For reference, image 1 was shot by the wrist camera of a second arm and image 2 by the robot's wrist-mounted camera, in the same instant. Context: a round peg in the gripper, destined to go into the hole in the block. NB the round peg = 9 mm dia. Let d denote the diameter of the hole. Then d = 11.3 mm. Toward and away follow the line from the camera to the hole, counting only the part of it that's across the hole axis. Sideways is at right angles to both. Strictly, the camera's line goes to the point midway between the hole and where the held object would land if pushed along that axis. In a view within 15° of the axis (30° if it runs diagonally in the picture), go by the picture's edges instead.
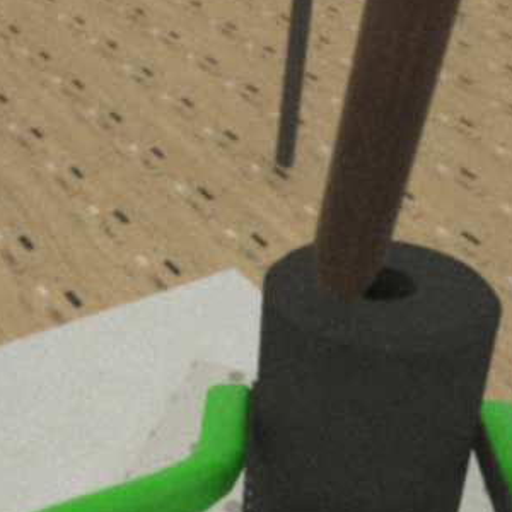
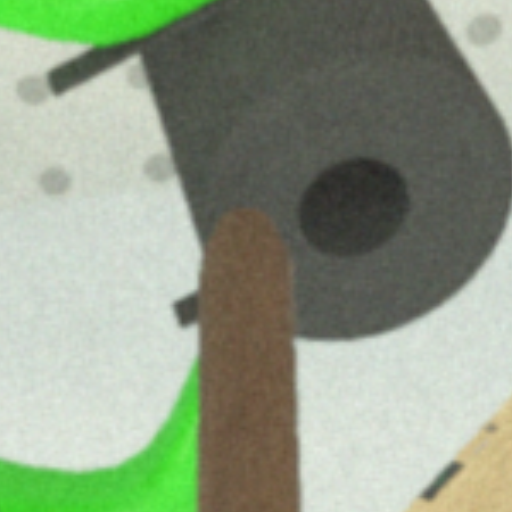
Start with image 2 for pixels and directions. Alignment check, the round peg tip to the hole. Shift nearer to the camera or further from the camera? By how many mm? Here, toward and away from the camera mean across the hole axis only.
further, 5 mm
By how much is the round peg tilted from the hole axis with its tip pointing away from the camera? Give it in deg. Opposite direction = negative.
-6
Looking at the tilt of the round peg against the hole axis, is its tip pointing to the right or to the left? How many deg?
right, 13°
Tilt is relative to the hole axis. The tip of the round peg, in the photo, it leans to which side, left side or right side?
right
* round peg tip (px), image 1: [340, 286]
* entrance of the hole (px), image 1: [375, 281]
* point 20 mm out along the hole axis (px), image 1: [394, 139]
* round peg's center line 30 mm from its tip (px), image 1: [397, 59]
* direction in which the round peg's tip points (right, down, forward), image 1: [-0.15, 0.73, 0.67]
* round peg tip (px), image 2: [245, 230]
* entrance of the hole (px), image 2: [353, 208]
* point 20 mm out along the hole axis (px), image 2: [404, 319]
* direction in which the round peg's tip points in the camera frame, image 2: [0.03, -0.78, 0.62]
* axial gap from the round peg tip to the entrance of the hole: 4 mm
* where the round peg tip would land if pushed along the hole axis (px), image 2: [237, 208]
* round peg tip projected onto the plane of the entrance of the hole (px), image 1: [337, 315]
